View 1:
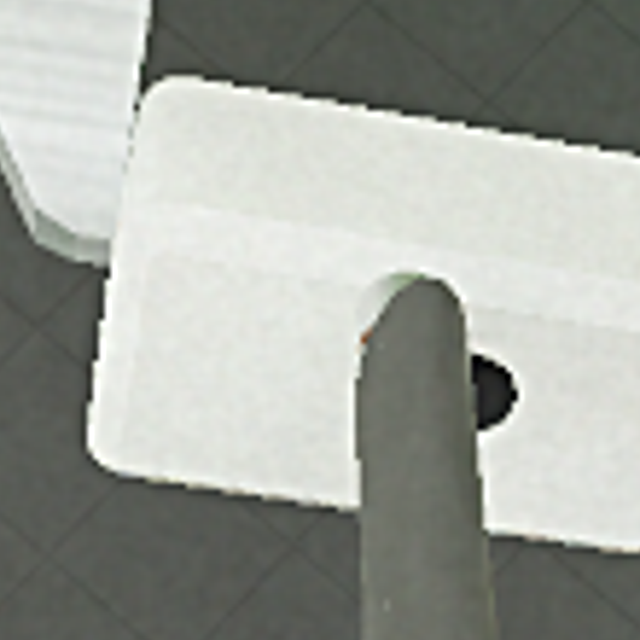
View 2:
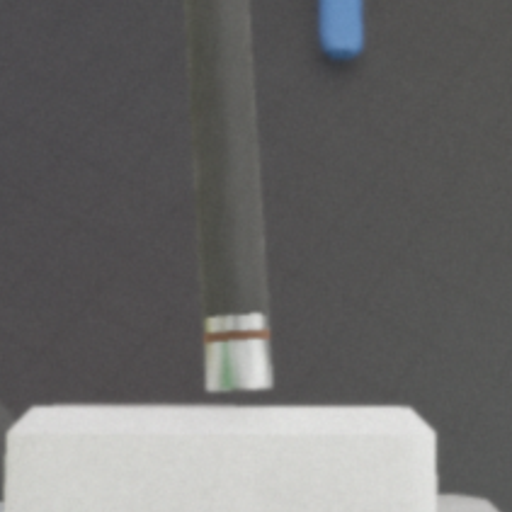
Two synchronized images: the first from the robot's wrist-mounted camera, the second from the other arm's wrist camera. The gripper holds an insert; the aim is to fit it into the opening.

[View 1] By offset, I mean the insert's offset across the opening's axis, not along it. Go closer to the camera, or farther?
Farther.
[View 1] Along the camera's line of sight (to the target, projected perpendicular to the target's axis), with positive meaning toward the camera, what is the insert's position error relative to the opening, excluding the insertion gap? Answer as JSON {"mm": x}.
{"mm": 7.3}
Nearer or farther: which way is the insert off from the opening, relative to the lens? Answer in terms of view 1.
Nearer
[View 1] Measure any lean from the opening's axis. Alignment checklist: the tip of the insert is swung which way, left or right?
left
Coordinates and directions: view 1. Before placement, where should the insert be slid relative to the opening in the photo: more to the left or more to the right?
It should be slid more to the right.
